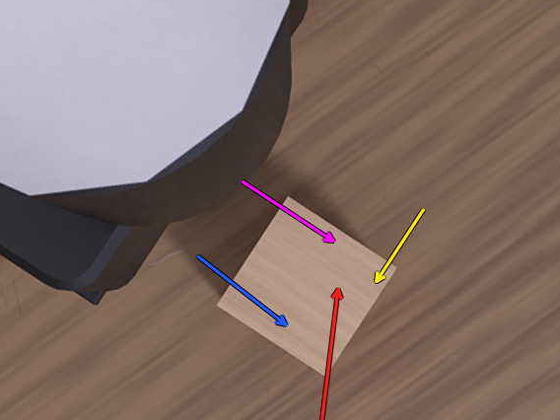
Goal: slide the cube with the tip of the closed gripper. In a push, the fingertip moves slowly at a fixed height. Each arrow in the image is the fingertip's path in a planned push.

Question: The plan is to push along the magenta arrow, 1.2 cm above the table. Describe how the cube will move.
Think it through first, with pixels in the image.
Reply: The push goes from (243, 181) to (333, 240).
In the image, it goes mostly right.
The center of mass is at (306, 286).
The push's line passes above the center of mass.
Pushing right, above the center of mass, turns it clockwise.
Answer: It slides, and turns clockwise by about 25° (seen from above).
